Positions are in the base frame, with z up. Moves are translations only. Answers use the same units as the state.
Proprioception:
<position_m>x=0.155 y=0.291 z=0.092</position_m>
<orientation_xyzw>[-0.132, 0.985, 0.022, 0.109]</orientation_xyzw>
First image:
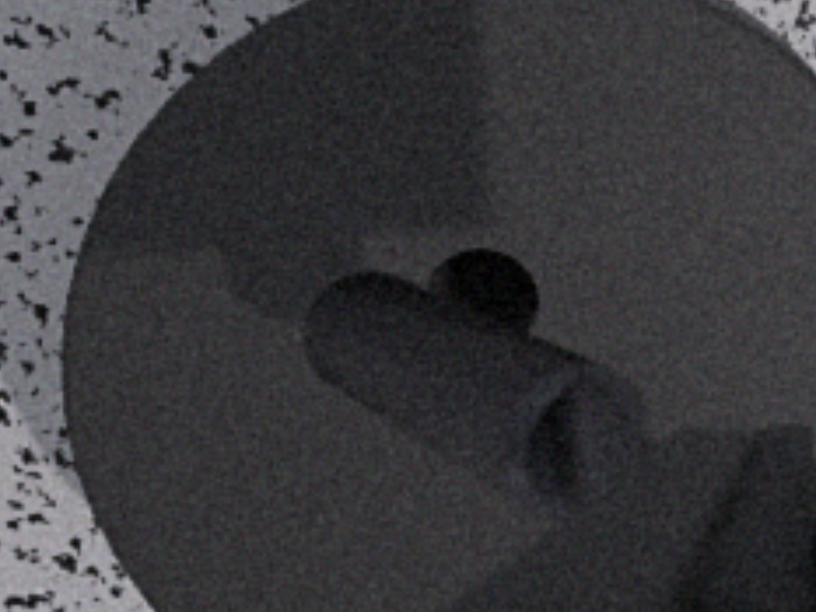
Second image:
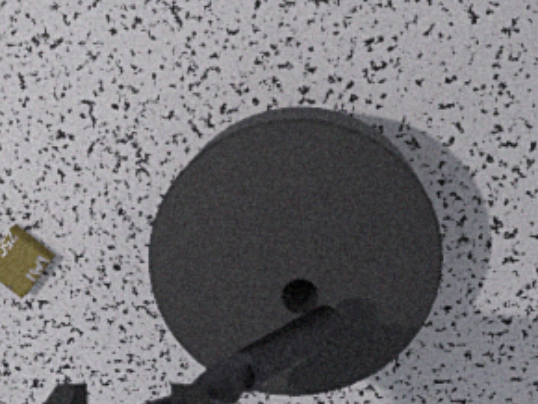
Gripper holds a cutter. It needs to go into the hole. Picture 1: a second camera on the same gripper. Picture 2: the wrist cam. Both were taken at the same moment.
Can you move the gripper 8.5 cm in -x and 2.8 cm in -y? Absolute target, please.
x=0.070 y=0.263 z=0.092
